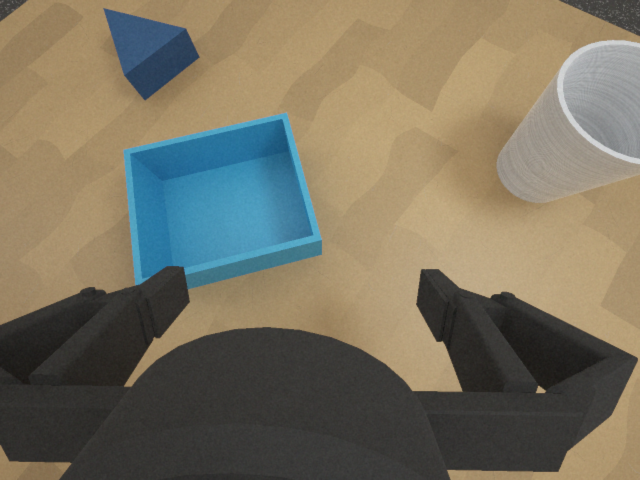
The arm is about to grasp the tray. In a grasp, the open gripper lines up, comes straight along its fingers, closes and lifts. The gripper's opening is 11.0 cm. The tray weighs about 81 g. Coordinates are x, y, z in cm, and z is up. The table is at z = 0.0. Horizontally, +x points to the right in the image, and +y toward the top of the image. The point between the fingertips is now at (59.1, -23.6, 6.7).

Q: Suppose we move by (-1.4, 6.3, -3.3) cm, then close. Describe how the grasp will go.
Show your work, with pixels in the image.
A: Open fingertips: (201, 192) and (371, 194)
Their height above the table: 3.5 cm
Way in: clear.
The fingers overlap it by 1.5 cm from their tips.
Width at the pads: 0.8 cm
Once gripped, the pads press on it head-on.
Weight: about 81 g
Center of mass: (230, 208)
The pads can hold that.
Answer: It's held firmly, and lifts cleanly.

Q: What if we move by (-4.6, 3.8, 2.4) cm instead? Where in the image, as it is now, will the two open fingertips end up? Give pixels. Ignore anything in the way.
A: (67, 189) and (321, 191)
